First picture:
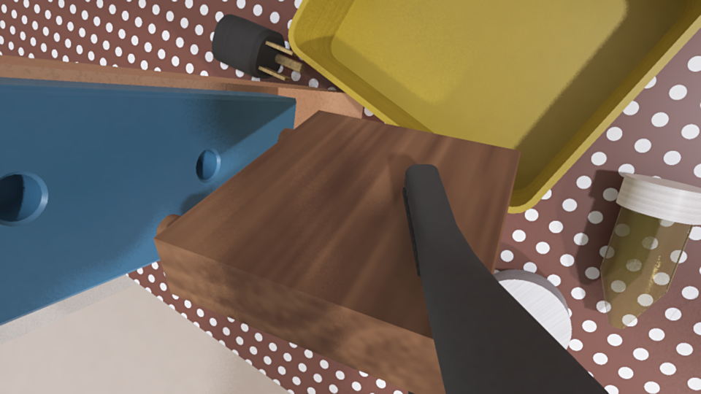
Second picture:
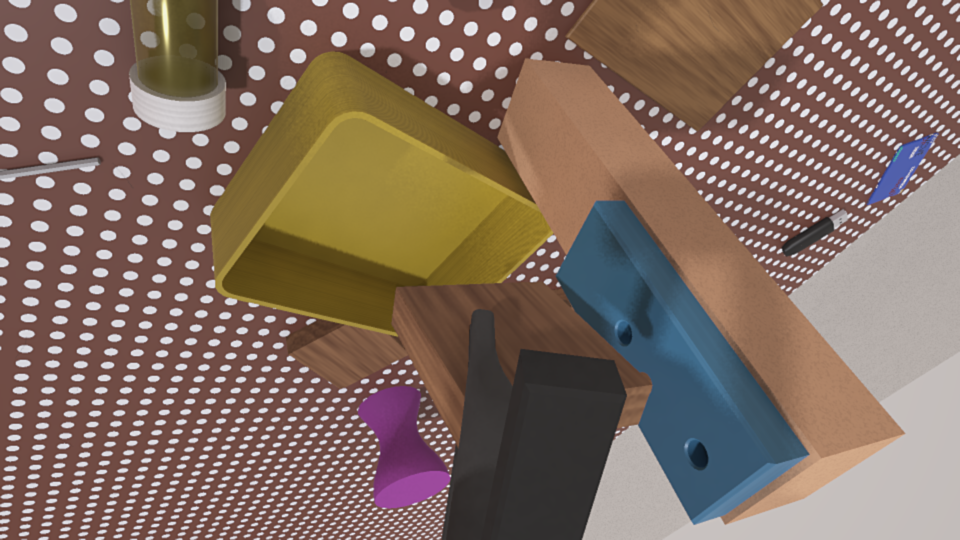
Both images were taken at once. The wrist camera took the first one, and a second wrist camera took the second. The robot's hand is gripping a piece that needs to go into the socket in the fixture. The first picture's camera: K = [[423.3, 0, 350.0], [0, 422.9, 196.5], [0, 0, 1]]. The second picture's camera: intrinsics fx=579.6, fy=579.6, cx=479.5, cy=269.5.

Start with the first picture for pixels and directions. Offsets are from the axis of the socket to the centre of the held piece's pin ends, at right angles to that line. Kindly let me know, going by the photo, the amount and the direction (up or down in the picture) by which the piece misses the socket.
Up, 5.5 mm

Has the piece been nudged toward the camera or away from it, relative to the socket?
Away from it

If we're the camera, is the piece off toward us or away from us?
away from us

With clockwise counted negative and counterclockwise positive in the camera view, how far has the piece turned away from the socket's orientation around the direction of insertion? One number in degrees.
+20°

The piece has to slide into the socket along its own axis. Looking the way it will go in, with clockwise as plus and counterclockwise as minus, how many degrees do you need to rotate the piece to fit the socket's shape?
+20°

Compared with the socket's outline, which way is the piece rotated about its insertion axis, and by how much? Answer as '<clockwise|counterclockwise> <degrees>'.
counterclockwise 20
